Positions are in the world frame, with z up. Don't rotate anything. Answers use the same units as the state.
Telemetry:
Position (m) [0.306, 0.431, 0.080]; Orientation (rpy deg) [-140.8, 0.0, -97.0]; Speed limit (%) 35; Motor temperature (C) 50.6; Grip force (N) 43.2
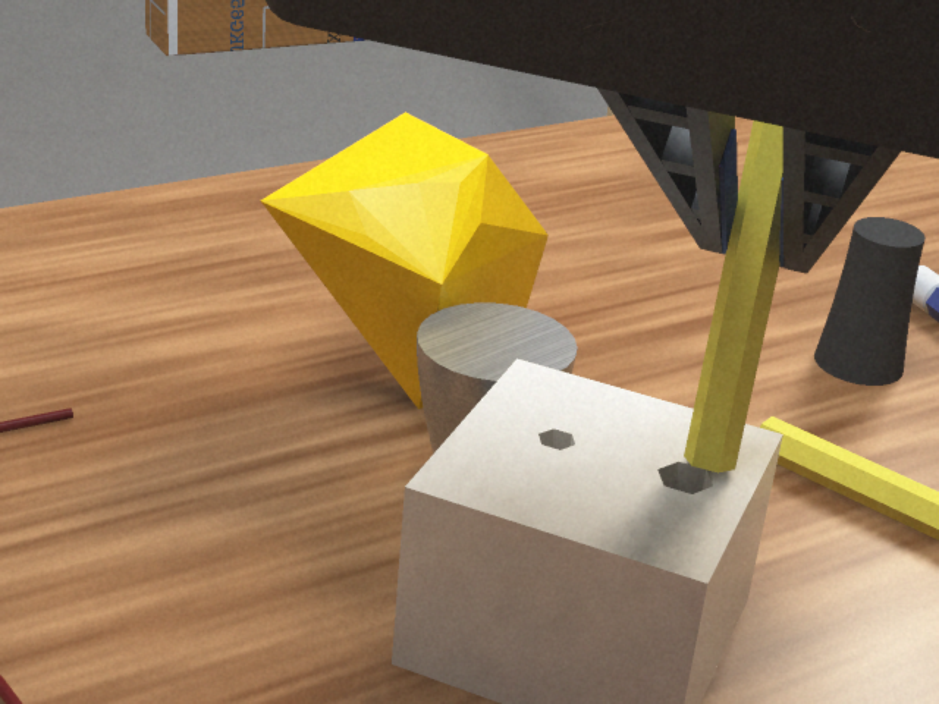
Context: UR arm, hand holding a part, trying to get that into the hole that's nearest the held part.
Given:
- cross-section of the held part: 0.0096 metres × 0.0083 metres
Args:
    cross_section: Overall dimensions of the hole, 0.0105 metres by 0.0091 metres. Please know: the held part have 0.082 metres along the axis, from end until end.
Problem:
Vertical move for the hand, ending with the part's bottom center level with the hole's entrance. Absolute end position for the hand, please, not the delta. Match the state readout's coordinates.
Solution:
[0.306, 0.431, 0.079]
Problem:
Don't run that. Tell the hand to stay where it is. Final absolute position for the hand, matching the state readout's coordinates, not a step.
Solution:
[0.306, 0.431, 0.080]
